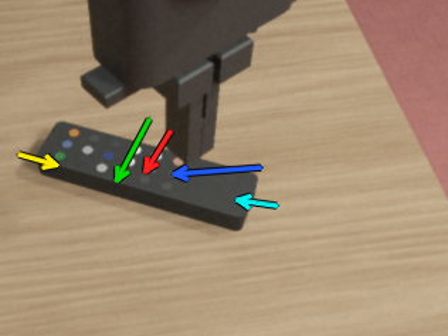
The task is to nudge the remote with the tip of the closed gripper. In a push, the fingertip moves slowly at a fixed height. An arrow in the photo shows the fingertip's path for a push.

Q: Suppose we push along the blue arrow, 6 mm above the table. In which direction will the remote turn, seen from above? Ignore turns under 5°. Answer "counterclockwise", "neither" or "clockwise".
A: clockwise
